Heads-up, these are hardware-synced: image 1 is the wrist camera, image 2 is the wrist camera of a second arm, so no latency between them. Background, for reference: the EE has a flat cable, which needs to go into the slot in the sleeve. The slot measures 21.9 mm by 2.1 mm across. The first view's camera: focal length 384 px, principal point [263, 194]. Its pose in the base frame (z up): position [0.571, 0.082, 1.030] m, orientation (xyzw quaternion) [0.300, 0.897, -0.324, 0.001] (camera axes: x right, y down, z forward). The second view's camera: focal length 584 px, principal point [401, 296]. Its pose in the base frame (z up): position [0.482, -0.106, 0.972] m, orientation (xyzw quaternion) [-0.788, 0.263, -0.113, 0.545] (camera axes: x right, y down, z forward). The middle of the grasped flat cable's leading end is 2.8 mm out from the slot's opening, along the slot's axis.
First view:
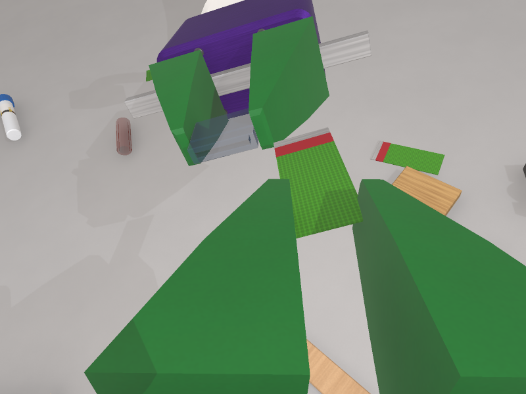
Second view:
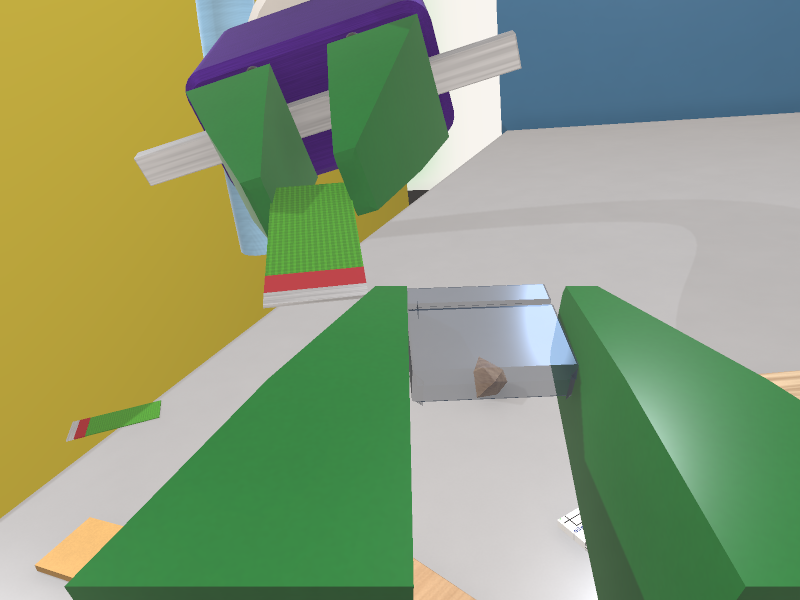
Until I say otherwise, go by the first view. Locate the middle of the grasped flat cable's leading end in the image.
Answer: [300, 135]
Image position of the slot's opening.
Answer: [222, 149]
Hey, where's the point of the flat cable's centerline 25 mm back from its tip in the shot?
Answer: [312, 173]
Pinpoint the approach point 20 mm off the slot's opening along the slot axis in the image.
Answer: [216, 180]
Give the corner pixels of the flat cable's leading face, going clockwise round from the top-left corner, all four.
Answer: [273, 142], [327, 127], [327, 128], [274, 144]
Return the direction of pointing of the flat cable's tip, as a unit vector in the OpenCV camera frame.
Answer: [-0.07, -0.60, 0.79]
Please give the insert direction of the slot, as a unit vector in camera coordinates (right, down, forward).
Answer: [0.01, -0.62, 0.78]
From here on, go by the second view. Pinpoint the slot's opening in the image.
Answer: [473, 299]
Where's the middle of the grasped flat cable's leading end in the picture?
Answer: [316, 301]
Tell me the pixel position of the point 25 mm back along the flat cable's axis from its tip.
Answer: [313, 235]
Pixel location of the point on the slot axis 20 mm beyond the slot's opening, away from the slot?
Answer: [459, 244]
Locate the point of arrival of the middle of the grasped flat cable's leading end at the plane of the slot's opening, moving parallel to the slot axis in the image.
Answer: [315, 310]
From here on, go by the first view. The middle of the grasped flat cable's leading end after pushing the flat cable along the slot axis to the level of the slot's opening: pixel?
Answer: [300, 132]
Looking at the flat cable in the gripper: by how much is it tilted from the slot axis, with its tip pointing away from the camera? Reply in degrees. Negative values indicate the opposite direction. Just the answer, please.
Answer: 2
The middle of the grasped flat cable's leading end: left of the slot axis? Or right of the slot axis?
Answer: right
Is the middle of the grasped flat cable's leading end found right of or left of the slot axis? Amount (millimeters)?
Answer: 29.2 mm right
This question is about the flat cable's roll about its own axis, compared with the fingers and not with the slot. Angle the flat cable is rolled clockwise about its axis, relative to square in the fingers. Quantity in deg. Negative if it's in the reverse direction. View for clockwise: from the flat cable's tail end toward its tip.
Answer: -16
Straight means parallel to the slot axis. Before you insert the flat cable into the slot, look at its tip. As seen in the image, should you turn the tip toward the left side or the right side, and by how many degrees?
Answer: The right side, 5 degrees
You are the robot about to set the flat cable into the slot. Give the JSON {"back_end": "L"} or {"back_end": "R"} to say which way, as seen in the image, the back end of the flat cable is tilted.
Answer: {"back_end": "R"}
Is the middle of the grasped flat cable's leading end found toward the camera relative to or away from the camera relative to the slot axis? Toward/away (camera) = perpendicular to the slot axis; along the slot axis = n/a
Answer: toward
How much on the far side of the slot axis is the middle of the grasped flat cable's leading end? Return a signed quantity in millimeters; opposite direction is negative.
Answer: -8.9
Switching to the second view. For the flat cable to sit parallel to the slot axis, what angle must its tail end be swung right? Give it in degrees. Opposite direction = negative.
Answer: 5
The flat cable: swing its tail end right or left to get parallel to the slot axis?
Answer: right
